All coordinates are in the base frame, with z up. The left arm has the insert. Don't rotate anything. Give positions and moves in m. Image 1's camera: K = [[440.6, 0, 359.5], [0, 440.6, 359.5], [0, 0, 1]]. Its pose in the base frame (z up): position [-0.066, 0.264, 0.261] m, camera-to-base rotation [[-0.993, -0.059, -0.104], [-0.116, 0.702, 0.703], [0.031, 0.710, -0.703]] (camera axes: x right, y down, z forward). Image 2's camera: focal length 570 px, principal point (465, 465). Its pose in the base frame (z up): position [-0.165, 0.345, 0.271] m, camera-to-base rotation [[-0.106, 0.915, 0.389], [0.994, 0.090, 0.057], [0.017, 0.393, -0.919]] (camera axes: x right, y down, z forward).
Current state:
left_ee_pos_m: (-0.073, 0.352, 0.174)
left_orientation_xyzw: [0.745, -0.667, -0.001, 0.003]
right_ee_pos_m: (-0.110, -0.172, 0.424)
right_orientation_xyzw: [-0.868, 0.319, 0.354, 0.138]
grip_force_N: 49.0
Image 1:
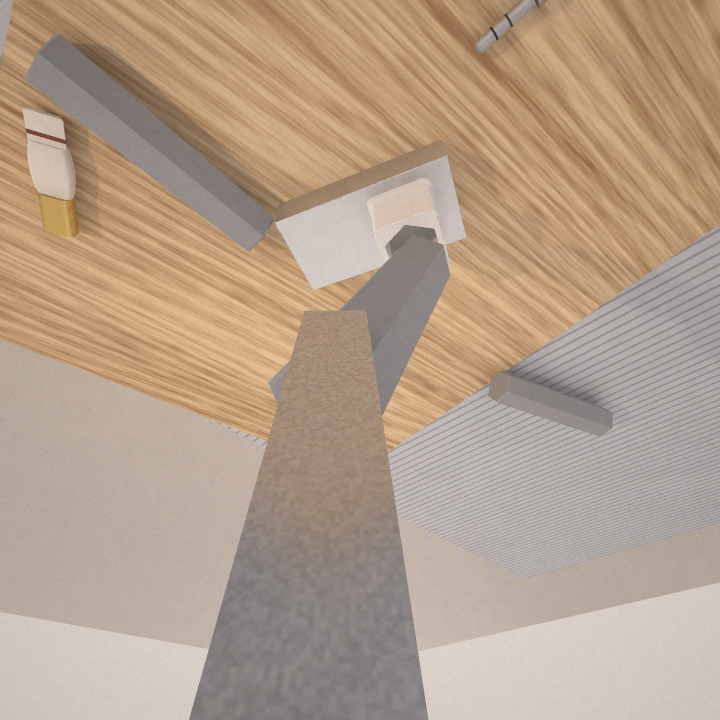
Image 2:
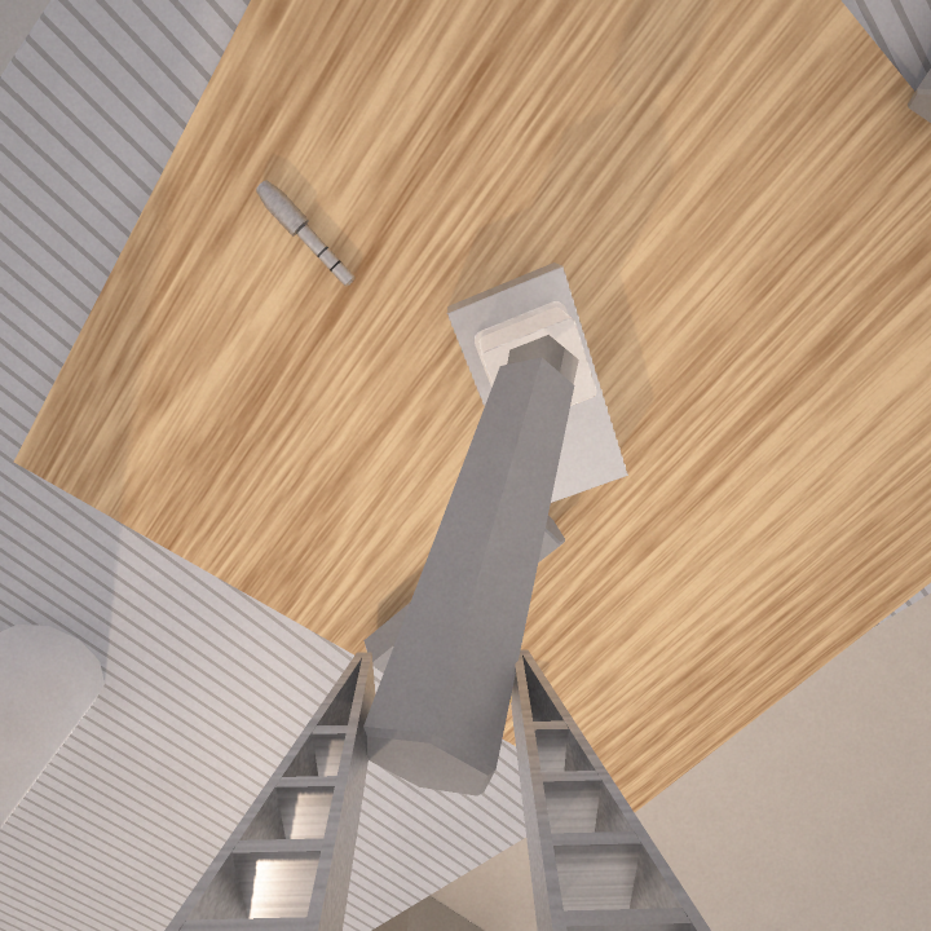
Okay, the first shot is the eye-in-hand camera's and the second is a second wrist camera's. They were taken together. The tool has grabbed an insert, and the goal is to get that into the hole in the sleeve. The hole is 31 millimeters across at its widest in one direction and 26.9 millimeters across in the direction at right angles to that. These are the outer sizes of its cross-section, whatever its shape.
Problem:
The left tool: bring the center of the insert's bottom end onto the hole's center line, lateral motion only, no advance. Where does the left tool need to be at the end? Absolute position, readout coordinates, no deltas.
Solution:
(-0.073, 0.358, 0.174)
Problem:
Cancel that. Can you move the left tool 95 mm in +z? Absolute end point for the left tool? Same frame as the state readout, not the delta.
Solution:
(-0.073, 0.352, 0.269)
